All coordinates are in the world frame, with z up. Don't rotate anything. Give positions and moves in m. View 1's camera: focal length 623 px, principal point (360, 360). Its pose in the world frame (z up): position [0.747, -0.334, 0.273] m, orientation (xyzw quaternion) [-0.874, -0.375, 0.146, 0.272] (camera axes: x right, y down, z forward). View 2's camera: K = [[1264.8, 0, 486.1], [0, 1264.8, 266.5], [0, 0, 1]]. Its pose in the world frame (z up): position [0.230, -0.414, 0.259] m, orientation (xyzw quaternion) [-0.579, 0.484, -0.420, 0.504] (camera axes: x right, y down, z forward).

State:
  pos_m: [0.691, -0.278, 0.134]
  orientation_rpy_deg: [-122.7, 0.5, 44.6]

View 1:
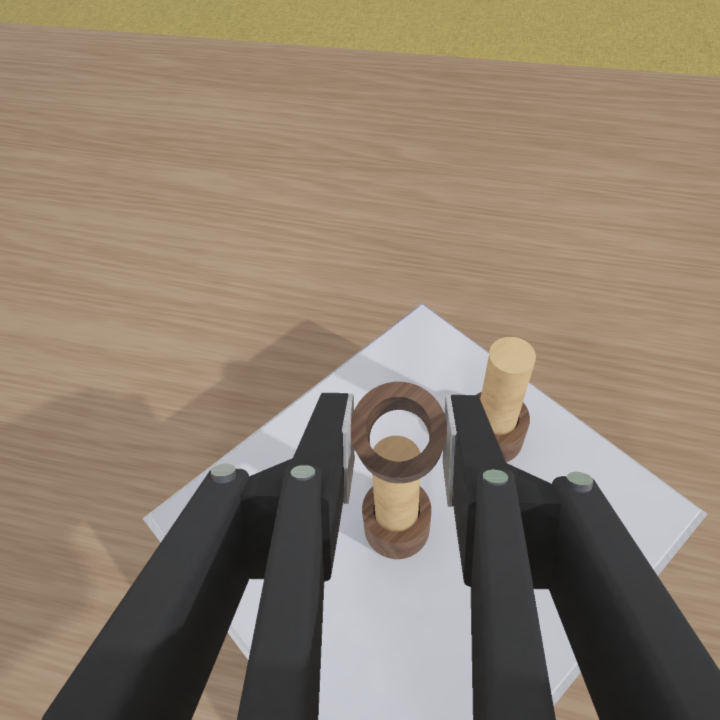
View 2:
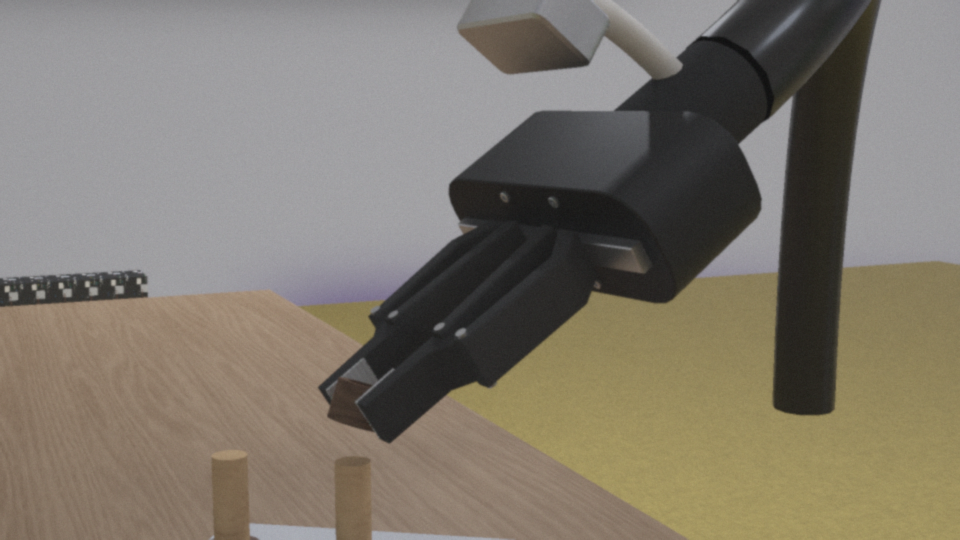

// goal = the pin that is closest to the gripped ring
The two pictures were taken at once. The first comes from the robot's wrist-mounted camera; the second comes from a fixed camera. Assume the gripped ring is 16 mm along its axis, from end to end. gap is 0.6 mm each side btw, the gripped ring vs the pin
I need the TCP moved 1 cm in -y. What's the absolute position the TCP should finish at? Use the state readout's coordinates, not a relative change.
[0.691, -0.288, 0.134]

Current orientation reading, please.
[-122.7, 0.5, 44.6]
